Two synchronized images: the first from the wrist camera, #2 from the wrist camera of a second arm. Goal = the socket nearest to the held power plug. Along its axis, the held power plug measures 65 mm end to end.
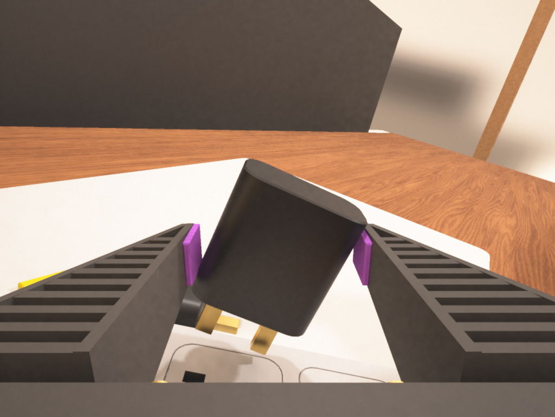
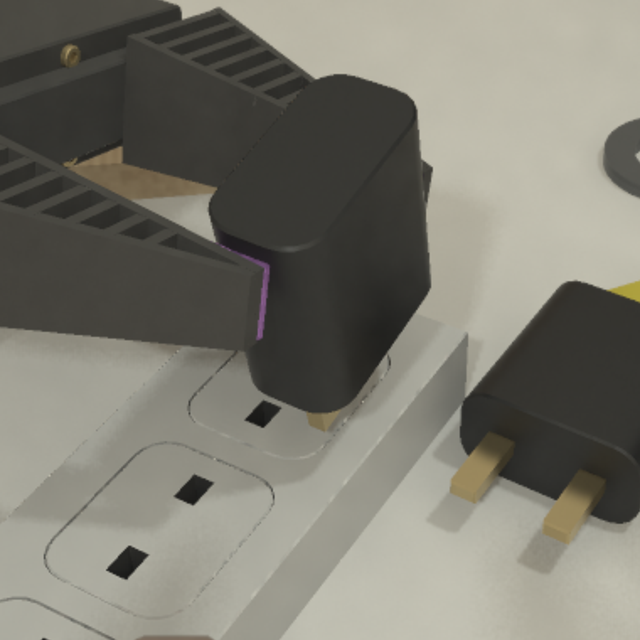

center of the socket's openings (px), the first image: (225, 383)
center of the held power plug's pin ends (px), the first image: (230, 339)
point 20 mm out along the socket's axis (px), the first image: (237, 338)
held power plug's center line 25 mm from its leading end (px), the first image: (257, 286)
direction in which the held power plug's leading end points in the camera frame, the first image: [-0.42, 0.86, 0.30]
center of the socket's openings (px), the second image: (290, 383)
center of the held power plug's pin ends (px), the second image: (351, 381)
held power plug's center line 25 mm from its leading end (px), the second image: (339, 305)
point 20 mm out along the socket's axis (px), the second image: (286, 313)
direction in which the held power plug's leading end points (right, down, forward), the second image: [0.07, 0.60, 0.80]
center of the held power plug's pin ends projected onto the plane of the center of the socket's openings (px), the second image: (352, 403)
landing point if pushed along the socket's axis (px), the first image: (227, 353)

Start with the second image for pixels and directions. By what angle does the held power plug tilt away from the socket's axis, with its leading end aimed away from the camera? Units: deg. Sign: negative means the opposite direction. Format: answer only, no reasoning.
10

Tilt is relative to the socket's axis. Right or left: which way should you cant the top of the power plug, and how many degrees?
Right, 5 degrees

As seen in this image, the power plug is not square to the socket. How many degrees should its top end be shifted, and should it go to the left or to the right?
5 degrees, to the right

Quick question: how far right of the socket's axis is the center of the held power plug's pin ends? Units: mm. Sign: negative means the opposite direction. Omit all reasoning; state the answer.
13

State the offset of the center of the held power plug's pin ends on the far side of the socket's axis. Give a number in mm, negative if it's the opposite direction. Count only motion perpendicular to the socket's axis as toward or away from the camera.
-7

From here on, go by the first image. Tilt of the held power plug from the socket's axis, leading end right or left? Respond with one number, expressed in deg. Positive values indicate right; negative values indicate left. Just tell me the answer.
-11

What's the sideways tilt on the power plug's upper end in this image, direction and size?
Right, 11°
